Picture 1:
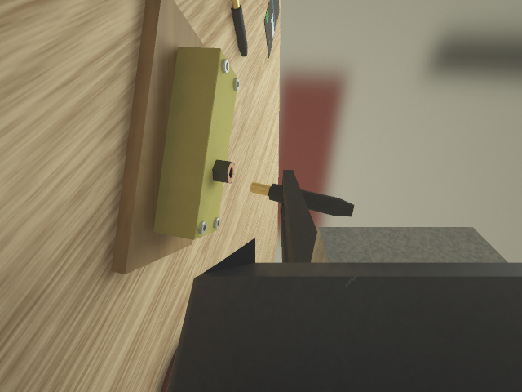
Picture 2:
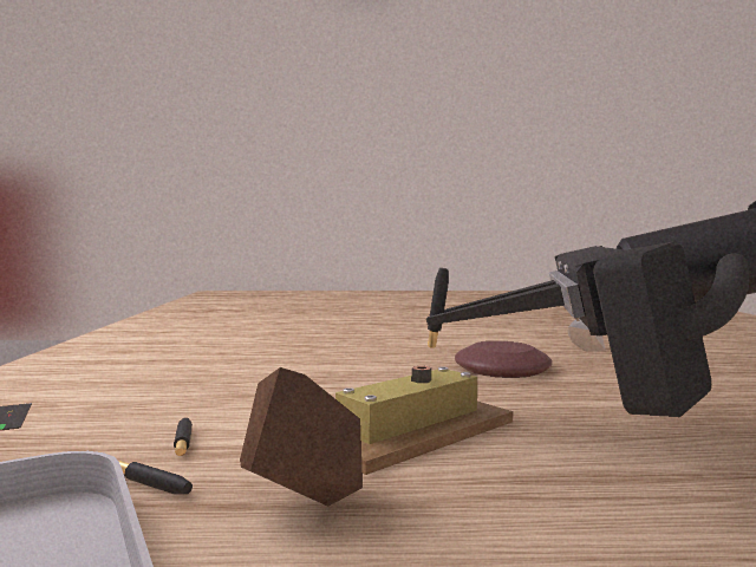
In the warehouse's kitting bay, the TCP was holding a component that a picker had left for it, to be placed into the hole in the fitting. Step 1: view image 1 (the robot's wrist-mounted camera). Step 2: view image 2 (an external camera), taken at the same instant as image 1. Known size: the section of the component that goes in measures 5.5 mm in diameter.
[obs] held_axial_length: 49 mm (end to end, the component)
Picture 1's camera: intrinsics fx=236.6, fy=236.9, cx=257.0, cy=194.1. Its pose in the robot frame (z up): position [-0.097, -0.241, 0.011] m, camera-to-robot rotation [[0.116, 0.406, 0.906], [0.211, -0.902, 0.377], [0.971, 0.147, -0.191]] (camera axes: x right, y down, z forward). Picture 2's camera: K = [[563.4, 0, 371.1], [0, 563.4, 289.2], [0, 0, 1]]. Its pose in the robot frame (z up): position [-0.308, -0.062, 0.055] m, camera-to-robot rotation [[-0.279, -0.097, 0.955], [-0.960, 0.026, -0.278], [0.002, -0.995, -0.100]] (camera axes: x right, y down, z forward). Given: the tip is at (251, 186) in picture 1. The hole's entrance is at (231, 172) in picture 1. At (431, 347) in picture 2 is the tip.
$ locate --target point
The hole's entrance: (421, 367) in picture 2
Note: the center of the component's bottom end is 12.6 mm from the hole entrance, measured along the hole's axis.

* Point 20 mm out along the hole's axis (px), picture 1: (268, 177)
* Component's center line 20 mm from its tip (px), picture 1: (289, 195)
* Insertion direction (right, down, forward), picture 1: [-0.97, -0.15, 0.19]
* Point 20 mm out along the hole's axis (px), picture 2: (421, 335)
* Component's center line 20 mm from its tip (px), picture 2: (436, 315)
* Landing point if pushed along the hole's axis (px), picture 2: (431, 367)
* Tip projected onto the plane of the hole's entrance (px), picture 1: (228, 183)
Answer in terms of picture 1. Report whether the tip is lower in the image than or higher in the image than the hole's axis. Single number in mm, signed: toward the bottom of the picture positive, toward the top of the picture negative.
5.7
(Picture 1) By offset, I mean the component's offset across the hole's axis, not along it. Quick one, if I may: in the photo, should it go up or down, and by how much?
Up, 5.7 mm
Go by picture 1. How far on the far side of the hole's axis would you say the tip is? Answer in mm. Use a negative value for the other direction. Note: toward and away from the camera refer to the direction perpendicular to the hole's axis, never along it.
-2.8
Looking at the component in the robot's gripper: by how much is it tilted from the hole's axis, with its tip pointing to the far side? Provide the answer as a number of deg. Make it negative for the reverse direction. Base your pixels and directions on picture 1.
7
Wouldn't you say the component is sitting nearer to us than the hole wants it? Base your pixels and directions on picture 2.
No
